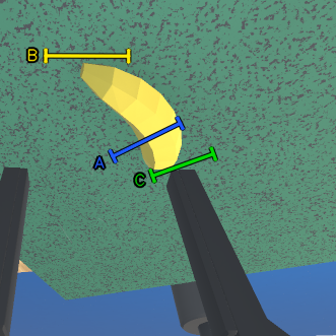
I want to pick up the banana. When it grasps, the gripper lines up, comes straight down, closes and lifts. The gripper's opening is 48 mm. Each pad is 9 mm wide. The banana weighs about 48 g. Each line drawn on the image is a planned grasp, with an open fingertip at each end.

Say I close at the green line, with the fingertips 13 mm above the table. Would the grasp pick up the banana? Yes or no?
No
